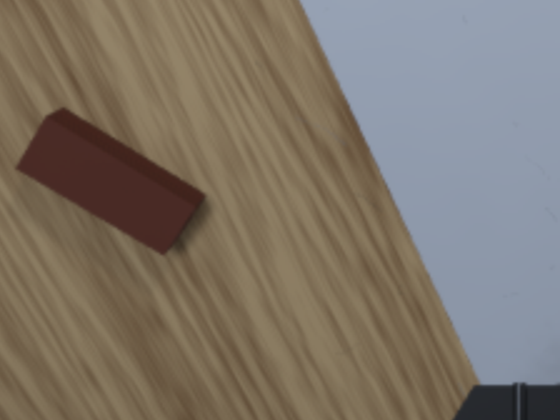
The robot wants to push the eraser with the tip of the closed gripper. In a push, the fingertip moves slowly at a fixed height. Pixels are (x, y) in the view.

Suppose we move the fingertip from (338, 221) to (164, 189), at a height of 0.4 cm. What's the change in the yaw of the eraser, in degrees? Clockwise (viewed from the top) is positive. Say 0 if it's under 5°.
0
